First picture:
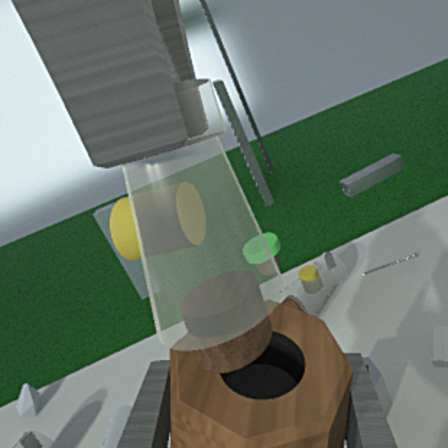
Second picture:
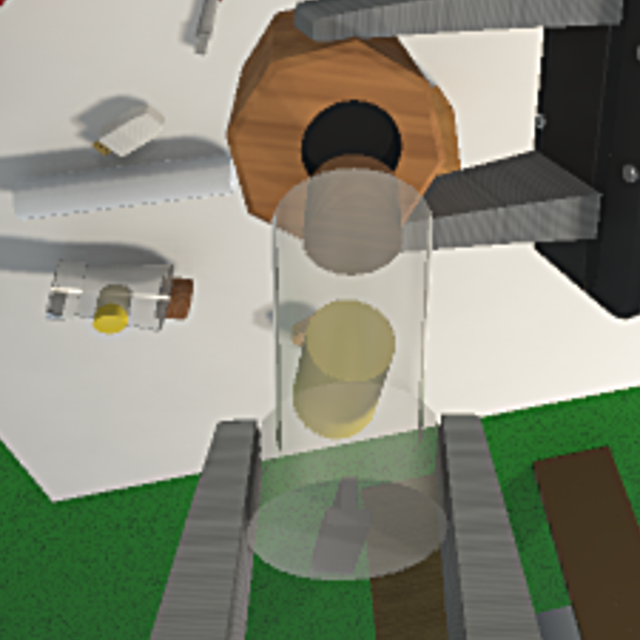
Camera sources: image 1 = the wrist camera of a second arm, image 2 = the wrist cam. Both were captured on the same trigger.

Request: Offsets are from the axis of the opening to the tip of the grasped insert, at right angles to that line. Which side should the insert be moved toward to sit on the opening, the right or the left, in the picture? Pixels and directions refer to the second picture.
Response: right
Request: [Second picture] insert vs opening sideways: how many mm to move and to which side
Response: 2 mm, right
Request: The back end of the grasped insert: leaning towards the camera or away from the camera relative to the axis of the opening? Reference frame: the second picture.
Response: Away
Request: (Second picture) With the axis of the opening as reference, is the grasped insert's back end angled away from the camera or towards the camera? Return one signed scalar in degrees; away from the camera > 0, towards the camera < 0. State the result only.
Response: +17
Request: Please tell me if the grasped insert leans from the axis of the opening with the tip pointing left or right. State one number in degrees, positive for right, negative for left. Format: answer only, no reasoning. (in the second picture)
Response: +9
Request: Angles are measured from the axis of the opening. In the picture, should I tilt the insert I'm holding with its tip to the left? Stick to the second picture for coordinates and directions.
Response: Yes
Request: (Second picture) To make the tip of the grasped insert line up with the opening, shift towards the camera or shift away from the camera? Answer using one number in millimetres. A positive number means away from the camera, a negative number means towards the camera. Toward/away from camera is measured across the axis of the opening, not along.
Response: -7
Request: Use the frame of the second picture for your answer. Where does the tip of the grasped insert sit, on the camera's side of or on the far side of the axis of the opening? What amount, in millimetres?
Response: 7 mm to the far side
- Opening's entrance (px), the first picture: (262, 360)
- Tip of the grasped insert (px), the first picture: (236, 343)
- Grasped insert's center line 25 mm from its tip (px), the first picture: (206, 254)
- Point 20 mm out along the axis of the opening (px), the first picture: (266, 292)
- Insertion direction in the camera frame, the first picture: [-0.06, 0.97, 0.22]
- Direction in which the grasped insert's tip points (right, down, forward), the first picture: [0.27, 0.95, 0.14]
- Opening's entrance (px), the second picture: (352, 148)
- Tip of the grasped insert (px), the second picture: (353, 187)
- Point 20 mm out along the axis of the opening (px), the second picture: (361, 187)
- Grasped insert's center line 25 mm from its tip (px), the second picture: (352, 284)
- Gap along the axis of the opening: 5 mm
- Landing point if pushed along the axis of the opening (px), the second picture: (351, 177)
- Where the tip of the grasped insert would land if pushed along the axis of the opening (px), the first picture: (235, 360)
